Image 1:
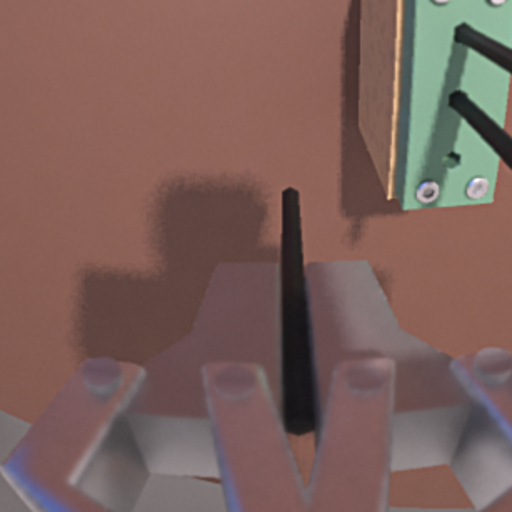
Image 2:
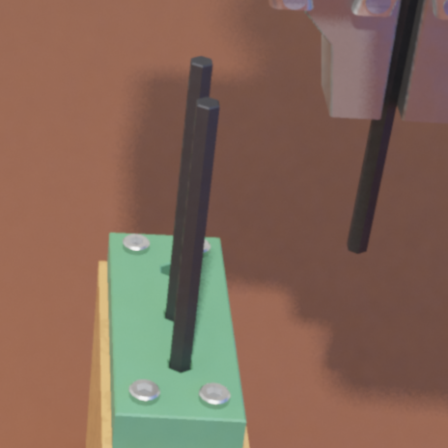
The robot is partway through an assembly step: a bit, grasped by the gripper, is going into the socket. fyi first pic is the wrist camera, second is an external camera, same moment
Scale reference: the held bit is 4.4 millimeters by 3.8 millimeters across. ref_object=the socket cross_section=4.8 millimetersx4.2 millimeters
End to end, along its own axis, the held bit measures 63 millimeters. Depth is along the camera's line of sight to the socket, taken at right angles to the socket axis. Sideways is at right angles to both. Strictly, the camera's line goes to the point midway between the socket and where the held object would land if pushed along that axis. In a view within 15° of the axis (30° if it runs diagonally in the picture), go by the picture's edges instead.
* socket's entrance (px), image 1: (452, 161)
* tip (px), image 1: (290, 195)
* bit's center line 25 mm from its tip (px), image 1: (292, 257)
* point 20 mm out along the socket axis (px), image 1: (482, 202)
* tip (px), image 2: (356, 248)
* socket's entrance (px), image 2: (171, 269)
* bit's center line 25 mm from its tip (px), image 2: (376, 149)
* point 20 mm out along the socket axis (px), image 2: (179, 188)
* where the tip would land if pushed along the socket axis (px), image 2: (353, 265)
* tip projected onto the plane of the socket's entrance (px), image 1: (289, 186)

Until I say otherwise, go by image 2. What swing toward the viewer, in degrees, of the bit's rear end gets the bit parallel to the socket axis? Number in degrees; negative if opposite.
-3

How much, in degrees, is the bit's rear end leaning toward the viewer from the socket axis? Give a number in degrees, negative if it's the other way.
+3

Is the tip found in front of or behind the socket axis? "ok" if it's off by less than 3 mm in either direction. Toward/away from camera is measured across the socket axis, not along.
behind

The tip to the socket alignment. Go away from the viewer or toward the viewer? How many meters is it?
0.0116 m toward

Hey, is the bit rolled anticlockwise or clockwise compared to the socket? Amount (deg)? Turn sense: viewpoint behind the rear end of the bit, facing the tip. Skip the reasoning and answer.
1 degree clockwise
